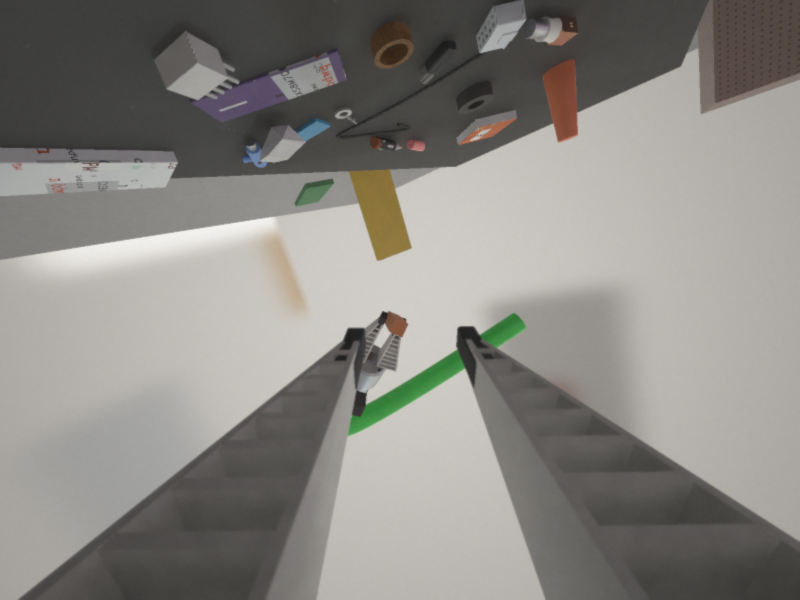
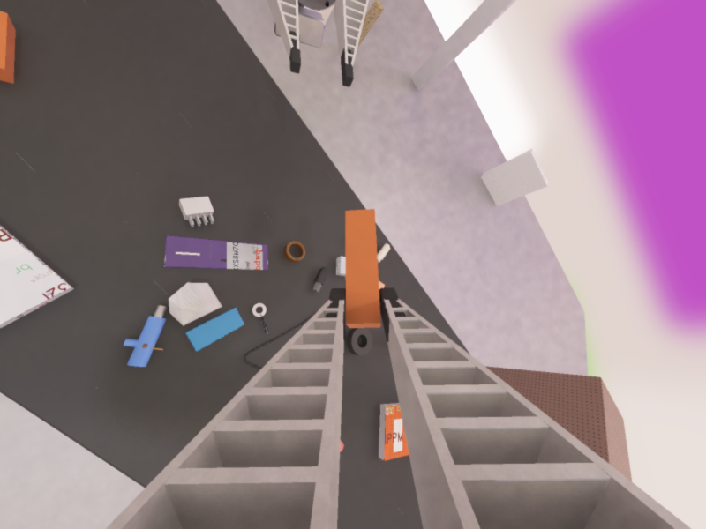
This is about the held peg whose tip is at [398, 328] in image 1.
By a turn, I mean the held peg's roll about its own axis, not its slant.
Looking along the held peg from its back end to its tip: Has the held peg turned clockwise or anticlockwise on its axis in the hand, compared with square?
Anticlockwise
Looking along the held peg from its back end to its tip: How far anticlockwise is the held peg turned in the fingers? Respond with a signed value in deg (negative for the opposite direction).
5
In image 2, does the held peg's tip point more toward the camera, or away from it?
Away
